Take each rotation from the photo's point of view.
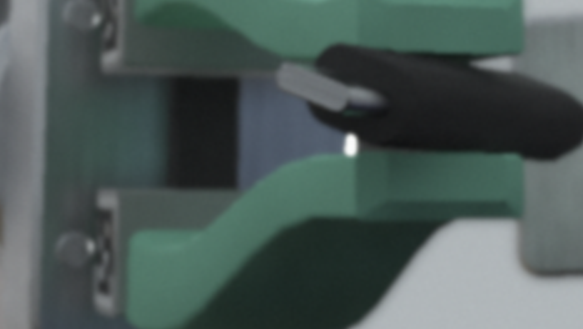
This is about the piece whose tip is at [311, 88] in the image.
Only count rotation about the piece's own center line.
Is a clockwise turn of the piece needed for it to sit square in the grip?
no
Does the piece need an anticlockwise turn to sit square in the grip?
yes
